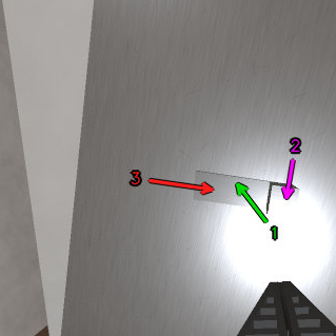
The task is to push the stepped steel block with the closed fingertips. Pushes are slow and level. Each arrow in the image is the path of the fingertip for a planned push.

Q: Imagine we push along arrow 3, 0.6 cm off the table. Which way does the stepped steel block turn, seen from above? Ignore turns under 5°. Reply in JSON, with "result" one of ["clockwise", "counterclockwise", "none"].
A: {"result": "none"}
